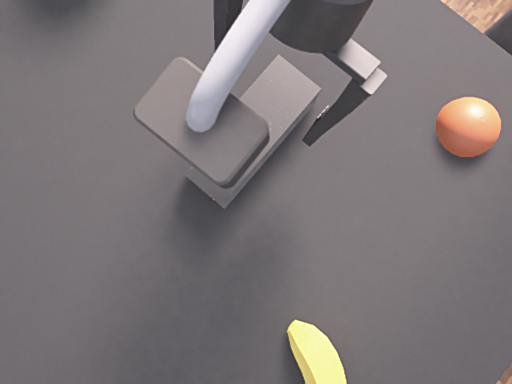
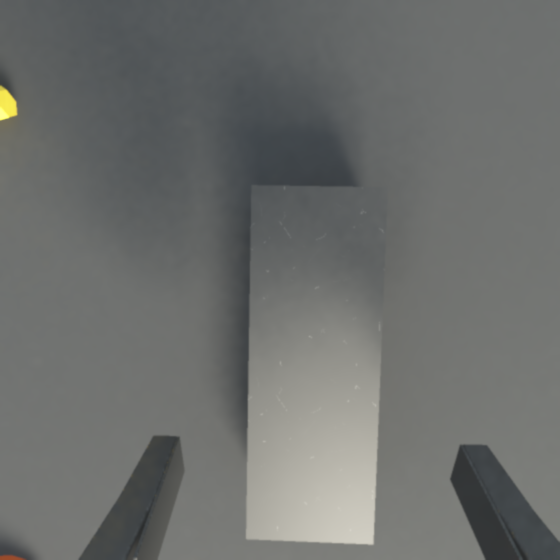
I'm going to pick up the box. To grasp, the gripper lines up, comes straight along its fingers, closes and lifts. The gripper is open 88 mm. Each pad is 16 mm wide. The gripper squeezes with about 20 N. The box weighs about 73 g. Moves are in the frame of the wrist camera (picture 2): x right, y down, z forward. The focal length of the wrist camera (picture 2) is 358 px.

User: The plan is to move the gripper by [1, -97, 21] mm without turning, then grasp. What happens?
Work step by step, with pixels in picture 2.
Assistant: Open fingertips: [200, 176] and [431, 179]
Their height above the table: 38 mm
Way in: clear.
The fingers overlap it by 6 mm from their tips.
Width at the pads: 50 mm
Once gripped, the pads press on it head-on.
Weight: about 73 g
Center of mass: [311, 355]
The pads can hold that.
Answer: It's held firmly, and lifts cleanly.
